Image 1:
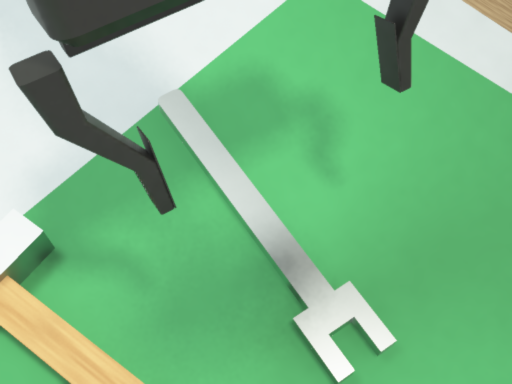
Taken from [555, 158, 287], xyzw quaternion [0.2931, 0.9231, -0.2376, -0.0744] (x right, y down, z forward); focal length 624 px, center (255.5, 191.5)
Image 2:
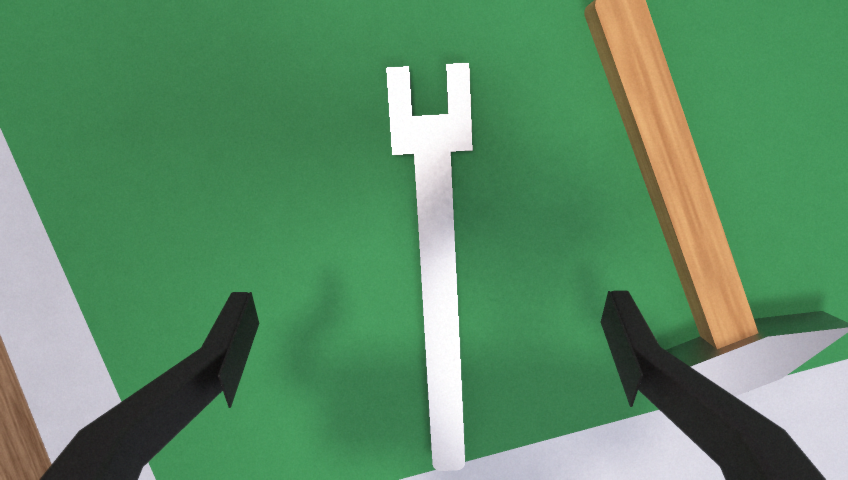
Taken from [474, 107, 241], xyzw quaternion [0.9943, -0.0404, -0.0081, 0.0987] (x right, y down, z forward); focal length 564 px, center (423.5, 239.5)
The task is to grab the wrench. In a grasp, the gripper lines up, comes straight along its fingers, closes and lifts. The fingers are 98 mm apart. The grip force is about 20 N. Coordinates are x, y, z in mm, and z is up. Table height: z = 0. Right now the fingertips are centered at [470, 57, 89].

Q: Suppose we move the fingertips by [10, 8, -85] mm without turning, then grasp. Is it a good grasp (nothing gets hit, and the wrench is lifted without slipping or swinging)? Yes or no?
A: Yes

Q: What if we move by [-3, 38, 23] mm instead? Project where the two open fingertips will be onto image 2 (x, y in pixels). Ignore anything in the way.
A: [186, 181] and [616, 179]

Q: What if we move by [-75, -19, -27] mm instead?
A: [68, 352] and [357, 351]

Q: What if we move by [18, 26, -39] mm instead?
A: [332, 195] and [620, 194]

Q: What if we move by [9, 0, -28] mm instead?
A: [307, 279] and [605, 278]

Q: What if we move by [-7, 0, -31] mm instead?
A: [263, 280] and [555, 279]
